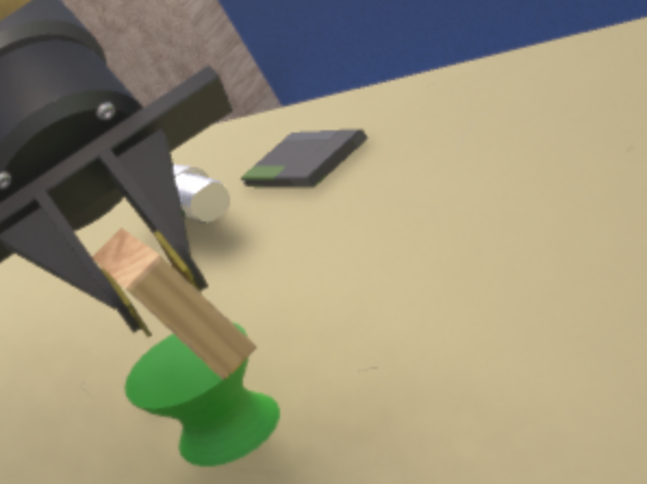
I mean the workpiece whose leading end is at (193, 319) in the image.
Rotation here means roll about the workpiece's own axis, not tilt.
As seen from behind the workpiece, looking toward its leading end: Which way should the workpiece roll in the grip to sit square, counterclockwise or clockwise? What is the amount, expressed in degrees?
counterclockwise, 12 deg
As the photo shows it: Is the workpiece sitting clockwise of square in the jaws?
no
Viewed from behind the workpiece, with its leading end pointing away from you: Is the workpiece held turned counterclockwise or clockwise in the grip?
clockwise
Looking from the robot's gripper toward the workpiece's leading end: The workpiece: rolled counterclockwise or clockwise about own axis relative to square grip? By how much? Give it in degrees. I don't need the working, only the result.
clockwise, 12 deg
